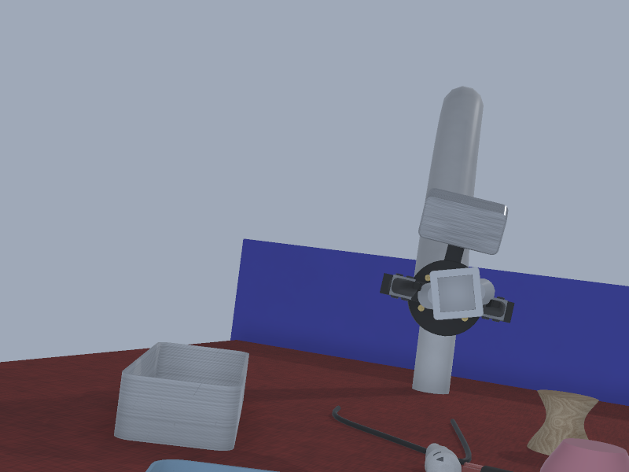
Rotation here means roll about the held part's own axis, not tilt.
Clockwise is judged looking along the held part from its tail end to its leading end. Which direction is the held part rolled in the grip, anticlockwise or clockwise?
clockwise
